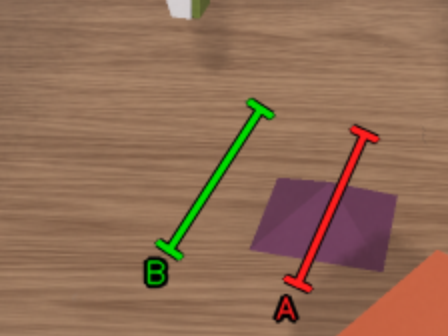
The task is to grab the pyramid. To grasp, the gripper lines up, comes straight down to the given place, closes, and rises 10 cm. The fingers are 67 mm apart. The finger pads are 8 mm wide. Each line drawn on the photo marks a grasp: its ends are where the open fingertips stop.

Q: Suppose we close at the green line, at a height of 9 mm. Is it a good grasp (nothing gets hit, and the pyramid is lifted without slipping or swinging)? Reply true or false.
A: false
